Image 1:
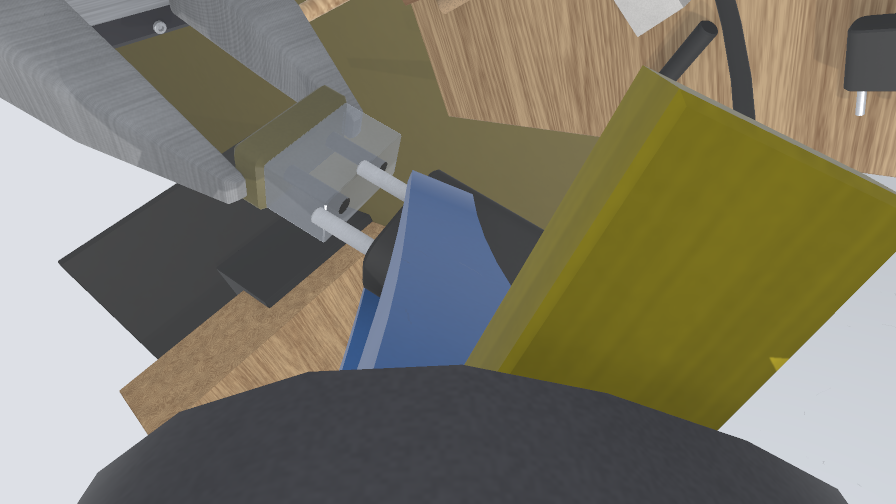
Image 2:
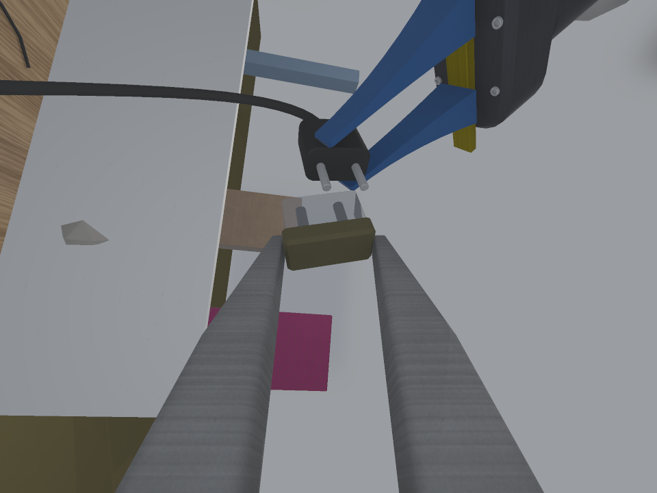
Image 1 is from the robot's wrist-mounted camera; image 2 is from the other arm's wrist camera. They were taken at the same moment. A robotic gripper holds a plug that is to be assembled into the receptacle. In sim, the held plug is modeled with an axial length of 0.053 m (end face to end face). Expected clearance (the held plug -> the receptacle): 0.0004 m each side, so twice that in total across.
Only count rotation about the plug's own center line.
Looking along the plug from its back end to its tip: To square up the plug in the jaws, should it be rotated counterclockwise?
No
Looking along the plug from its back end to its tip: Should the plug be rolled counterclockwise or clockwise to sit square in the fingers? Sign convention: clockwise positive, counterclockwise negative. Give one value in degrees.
32
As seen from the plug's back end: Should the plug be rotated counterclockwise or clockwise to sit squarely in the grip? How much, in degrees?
32° clockwise
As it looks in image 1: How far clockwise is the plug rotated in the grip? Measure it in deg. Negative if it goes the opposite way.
-32
